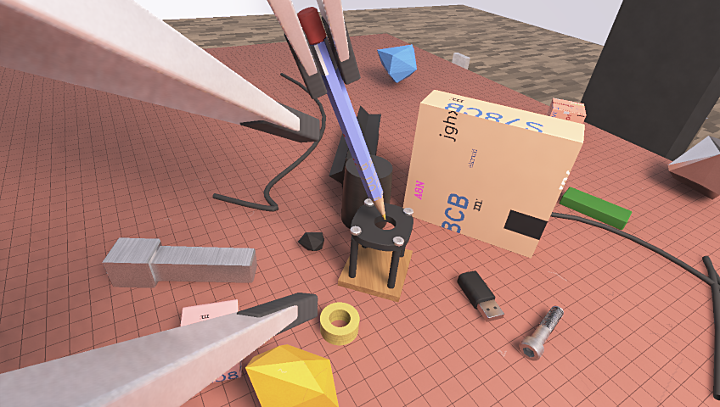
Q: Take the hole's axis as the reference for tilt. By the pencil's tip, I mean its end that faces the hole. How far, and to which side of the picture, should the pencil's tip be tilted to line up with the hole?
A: 20° to the left
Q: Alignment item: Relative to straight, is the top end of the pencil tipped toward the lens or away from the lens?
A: The top end is tipped 10° toward the lens.
